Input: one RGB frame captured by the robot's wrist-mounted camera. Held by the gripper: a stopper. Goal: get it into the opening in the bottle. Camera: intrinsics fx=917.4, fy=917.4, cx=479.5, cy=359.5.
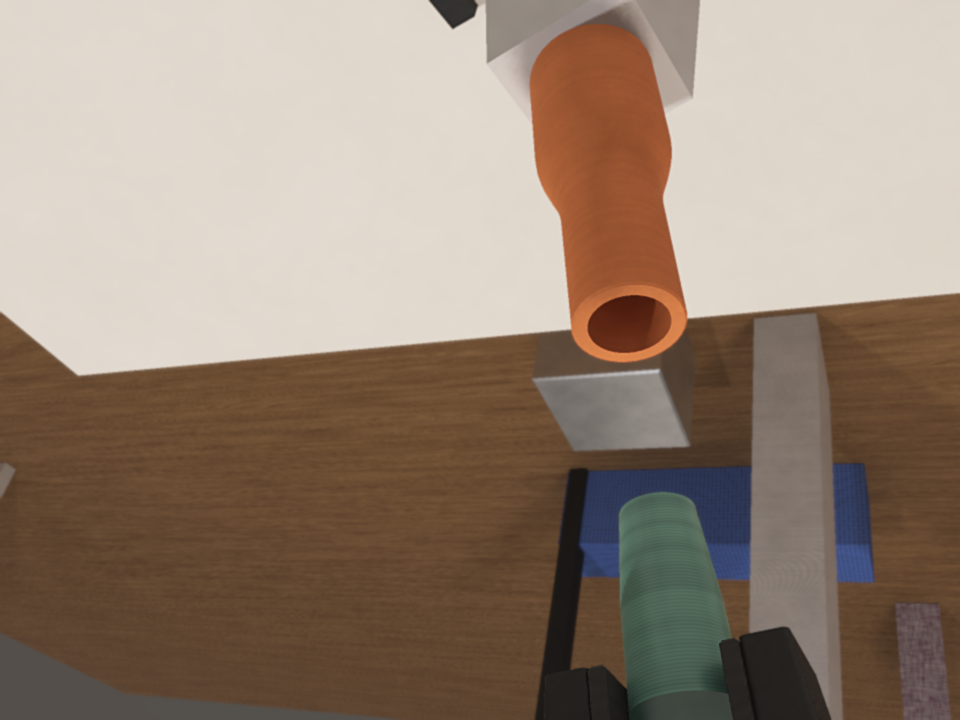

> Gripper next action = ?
It's lined up and straight, so guide it straight in.

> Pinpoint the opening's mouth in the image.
(629, 325)

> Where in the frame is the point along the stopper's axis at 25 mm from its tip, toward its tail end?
(684, 691)

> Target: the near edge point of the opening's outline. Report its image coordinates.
(624, 295)

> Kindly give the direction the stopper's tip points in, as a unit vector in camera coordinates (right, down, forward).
[0.00, -0.75, 0.66]

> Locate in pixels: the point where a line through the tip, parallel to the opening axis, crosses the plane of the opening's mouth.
(628, 325)

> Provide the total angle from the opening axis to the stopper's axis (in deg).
0°

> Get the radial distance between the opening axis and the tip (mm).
0 mm
